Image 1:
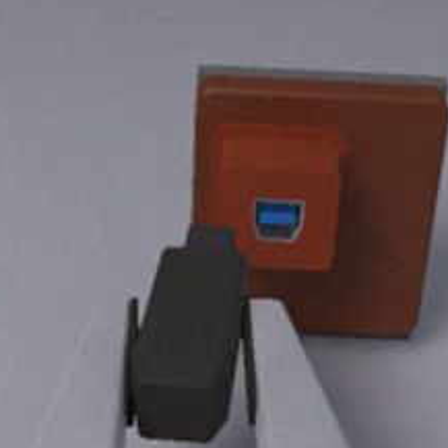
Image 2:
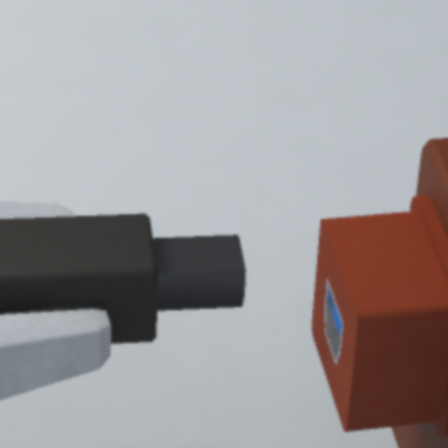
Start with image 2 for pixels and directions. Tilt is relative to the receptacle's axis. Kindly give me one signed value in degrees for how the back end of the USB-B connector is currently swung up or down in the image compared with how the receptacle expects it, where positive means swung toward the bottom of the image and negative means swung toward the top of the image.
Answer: -2.7°
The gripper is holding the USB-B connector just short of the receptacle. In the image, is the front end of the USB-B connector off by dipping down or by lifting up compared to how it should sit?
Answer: down
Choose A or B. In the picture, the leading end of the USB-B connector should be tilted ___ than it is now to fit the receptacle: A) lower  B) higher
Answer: B
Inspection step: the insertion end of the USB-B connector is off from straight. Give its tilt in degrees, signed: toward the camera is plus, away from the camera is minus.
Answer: 3.2°
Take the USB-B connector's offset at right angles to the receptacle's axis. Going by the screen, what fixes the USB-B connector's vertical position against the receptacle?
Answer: Bring it lower
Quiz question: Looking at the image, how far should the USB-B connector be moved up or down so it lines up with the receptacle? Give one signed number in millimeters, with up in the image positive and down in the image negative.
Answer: -8.0 mm
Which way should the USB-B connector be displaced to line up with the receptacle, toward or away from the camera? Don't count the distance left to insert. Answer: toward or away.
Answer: toward
